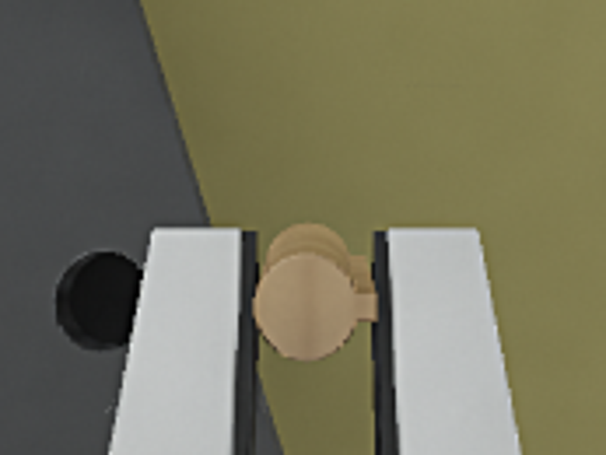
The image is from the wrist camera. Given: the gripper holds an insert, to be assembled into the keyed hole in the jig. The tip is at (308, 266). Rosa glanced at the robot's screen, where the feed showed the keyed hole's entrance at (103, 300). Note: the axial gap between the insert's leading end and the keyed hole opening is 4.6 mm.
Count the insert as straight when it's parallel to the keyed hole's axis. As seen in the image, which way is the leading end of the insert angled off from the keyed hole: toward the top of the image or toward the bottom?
top
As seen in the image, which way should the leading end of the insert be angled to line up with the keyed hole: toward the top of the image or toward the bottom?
bottom
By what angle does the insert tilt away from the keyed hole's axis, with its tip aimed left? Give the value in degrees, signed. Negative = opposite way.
-2
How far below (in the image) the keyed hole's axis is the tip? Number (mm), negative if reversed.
-3.1
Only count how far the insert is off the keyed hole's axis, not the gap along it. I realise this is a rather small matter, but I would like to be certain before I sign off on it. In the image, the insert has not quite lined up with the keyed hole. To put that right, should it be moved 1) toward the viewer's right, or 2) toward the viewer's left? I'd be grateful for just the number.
2
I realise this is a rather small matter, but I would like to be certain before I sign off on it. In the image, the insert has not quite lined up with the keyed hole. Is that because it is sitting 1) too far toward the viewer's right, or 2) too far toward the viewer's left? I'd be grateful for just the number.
1
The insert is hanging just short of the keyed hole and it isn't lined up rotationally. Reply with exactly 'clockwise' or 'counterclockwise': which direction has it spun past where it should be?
clockwise
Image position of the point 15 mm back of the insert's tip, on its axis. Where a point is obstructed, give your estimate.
(307, 285)
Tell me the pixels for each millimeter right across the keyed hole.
10.8
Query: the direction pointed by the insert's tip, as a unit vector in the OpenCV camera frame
[0.00, 0.13, 0.99]
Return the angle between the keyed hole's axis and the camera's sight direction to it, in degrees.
5°
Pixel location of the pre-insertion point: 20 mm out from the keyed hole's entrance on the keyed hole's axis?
(81, 306)
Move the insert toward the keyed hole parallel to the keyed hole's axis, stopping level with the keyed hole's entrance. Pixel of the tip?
(306, 266)
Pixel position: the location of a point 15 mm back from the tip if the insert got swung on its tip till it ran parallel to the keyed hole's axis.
(312, 267)
